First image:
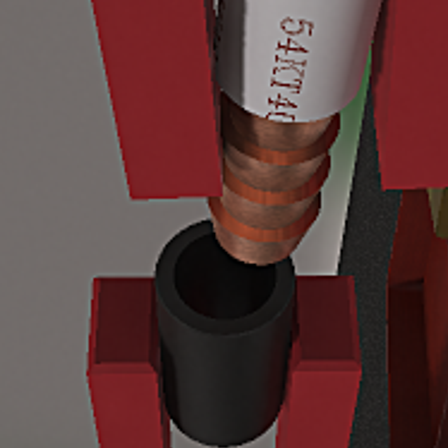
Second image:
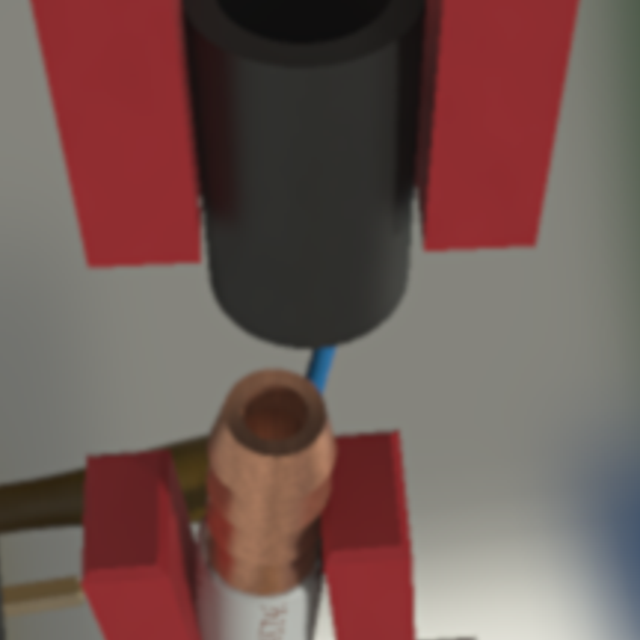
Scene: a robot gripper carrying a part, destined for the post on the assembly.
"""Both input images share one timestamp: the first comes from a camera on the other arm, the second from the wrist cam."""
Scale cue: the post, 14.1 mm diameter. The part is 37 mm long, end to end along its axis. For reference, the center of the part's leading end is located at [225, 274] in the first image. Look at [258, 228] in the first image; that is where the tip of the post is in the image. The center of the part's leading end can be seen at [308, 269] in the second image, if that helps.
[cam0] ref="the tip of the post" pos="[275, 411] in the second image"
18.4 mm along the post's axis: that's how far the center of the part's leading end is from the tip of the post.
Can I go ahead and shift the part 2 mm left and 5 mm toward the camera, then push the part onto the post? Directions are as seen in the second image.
Not yet. Swing the part's rear end 5° right, pivoting on its leading end. Then make that move, and guide it straight on.

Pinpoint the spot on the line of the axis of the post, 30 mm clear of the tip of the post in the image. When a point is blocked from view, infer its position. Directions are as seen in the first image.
[236, 347]

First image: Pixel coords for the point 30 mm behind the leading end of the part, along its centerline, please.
[224, 372]

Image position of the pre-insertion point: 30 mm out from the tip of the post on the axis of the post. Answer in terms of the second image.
[291, 235]

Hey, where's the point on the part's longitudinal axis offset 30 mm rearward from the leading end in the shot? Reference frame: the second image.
[304, 44]

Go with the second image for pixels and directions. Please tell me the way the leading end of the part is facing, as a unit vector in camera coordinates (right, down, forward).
[0.01, 0.64, 0.77]

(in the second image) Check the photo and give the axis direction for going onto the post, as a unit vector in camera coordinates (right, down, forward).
[-0.07, 0.62, 0.79]

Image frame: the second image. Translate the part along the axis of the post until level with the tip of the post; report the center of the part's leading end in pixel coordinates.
[297, 372]

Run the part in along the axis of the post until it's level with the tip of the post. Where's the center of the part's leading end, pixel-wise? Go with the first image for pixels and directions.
[237, 195]

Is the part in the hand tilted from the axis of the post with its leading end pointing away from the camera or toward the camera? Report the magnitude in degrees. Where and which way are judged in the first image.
toward, 2°
